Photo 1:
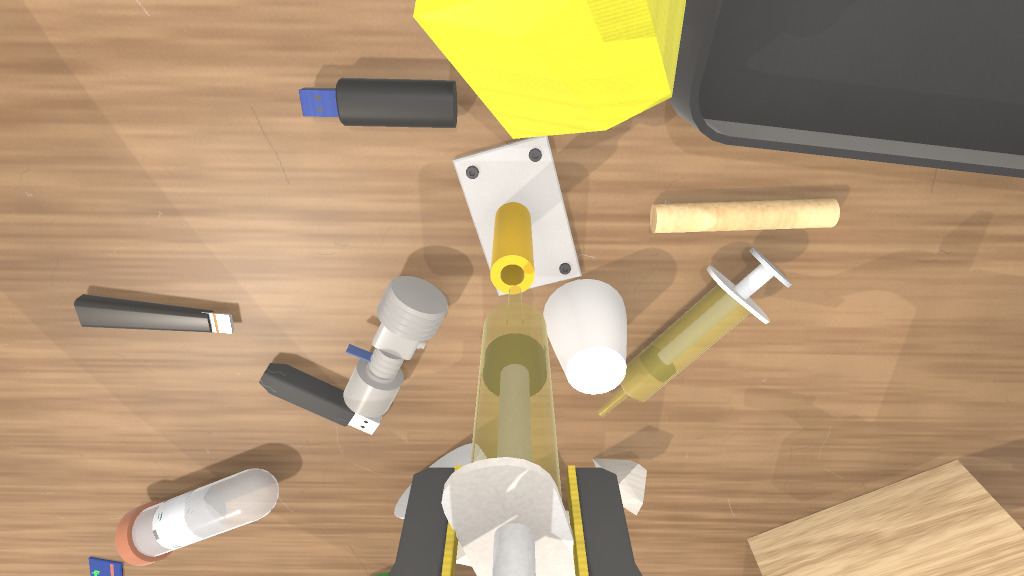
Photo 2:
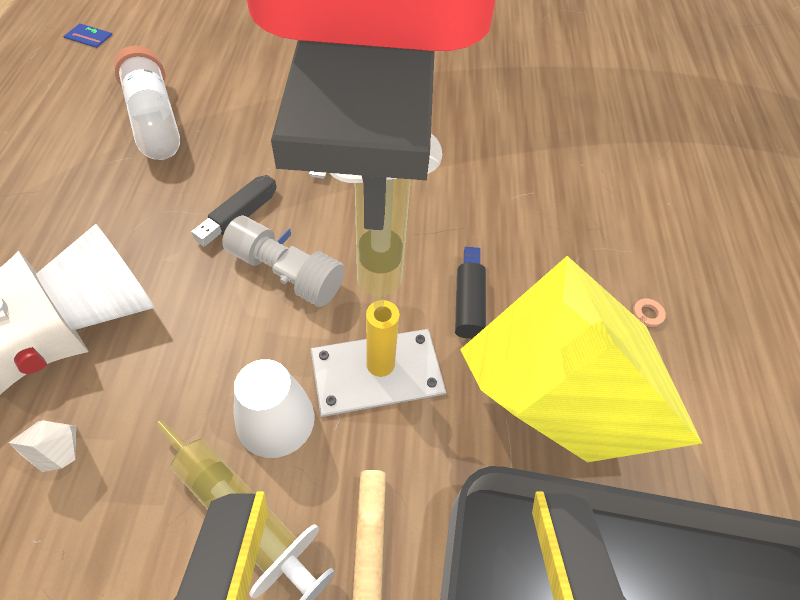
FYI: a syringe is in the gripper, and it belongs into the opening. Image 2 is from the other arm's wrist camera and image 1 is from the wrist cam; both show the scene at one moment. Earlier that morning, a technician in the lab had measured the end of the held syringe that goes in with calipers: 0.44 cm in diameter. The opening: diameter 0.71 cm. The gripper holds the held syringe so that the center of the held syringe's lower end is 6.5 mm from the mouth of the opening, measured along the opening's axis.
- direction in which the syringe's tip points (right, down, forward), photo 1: [0.00, -0.49, 0.87]
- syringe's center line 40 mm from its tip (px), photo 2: (380, 240)
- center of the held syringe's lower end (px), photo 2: (378, 306)
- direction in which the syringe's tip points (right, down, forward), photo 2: [-0.05, 0.55, 0.84]
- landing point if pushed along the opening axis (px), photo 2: (378, 315)
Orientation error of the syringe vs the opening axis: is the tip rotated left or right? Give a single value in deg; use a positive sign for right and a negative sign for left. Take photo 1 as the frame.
0.1
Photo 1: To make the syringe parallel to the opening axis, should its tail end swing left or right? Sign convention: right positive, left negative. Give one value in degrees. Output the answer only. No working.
0.1
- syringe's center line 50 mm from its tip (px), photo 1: (514, 414)
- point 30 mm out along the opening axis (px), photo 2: (384, 268)
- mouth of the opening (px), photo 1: (512, 275)
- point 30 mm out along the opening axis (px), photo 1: (511, 333)
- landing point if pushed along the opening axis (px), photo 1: (515, 280)
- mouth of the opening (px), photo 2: (382, 314)
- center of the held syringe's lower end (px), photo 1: (515, 291)
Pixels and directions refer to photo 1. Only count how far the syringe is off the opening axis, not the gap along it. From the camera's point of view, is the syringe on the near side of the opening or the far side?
The far side.
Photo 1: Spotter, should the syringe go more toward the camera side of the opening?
Yes
